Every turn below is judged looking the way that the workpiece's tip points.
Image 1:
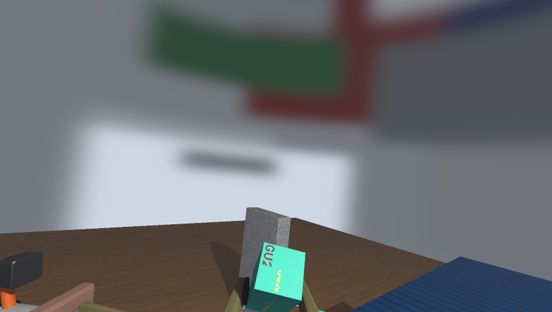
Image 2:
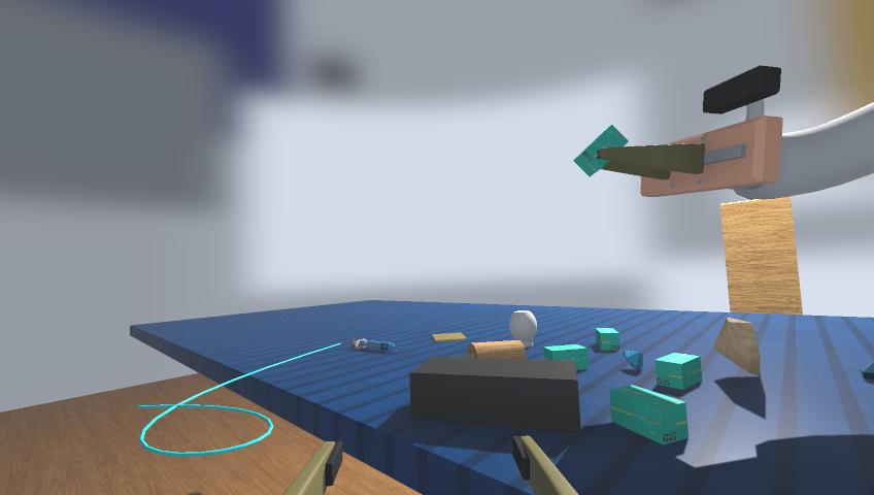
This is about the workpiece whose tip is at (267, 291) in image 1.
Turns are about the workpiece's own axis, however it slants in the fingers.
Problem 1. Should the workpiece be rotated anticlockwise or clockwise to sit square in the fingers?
anticlockwise
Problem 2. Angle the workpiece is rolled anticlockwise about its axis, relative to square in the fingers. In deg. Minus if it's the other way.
-12
